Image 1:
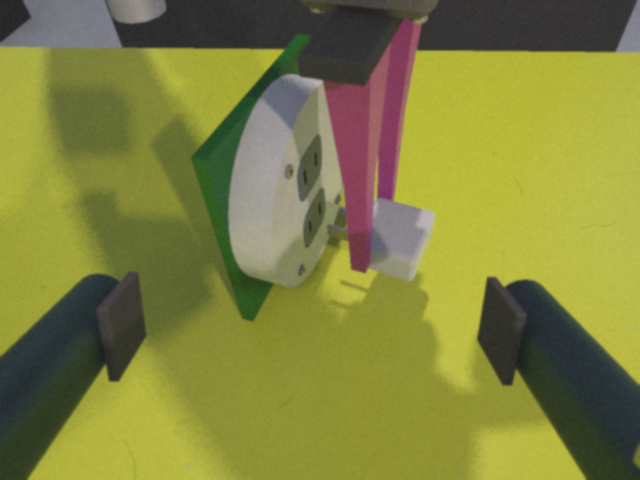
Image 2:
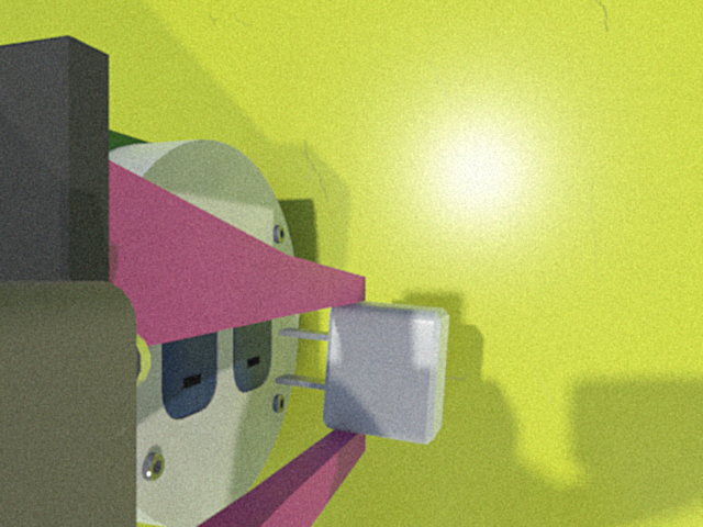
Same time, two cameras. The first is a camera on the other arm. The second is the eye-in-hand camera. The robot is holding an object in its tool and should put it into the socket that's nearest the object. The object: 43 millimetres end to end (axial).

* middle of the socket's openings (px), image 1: (315, 217)
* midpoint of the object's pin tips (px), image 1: (333, 220)
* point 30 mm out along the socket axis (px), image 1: (375, 231)
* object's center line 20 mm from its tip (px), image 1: (373, 232)
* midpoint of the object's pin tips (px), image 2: (281, 354)
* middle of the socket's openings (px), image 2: (253, 339)
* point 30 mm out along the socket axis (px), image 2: (354, 343)
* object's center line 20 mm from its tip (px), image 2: (351, 363)
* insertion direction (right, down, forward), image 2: [-0.95, 0.00, 0.30]
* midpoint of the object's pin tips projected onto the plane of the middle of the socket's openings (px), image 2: (245, 352)
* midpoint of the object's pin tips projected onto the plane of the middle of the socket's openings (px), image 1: (311, 215)
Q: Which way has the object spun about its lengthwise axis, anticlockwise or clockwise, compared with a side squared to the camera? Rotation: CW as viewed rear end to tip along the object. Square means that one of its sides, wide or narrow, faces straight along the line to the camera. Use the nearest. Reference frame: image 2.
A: anticlockwise
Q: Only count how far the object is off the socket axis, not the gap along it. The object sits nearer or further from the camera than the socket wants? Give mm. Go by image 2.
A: Nearer, 4.2 mm.
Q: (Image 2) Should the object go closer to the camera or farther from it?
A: Farther
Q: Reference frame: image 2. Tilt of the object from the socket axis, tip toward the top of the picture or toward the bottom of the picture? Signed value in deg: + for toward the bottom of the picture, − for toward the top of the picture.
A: -4
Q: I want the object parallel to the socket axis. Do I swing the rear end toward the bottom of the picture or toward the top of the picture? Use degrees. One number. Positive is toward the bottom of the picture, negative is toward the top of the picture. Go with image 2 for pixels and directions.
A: -4
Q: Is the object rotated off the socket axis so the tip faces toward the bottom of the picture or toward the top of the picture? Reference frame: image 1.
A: up
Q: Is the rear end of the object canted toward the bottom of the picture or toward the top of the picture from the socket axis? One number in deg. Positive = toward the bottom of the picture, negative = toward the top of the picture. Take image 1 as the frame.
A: 3
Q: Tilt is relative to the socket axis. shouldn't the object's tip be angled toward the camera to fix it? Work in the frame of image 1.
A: yes
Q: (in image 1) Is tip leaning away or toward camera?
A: away
